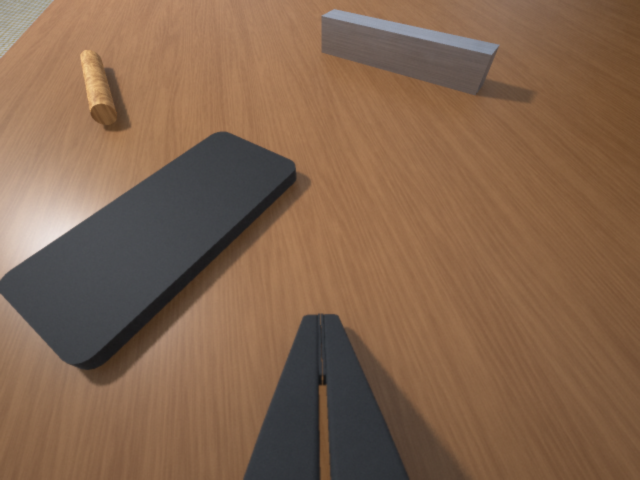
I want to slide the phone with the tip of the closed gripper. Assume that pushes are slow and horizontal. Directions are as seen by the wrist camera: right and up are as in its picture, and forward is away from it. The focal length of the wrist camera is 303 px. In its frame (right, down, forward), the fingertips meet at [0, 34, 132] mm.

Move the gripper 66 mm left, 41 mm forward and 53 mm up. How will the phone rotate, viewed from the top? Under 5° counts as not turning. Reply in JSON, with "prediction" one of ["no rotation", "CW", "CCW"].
{"prediction": "CCW"}

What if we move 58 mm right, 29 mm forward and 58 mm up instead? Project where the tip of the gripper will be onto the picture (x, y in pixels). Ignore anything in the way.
[430, 195]
